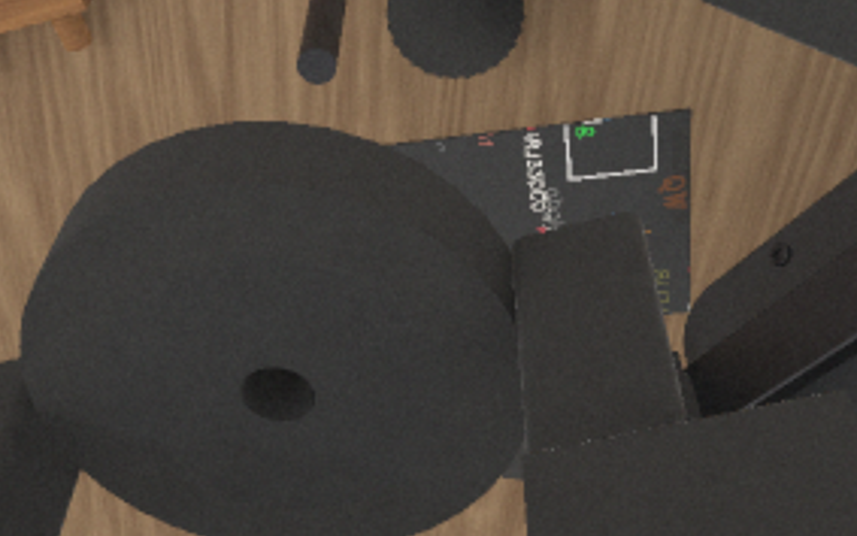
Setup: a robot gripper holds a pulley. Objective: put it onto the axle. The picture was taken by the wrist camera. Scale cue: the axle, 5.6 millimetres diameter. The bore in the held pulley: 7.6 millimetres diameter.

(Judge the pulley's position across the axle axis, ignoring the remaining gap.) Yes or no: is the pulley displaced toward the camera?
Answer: No

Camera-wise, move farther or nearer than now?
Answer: Nearer

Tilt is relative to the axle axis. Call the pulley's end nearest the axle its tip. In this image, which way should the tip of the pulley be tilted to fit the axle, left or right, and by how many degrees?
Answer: Left, 2 degrees

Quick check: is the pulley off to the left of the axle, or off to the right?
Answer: It's off to the right.
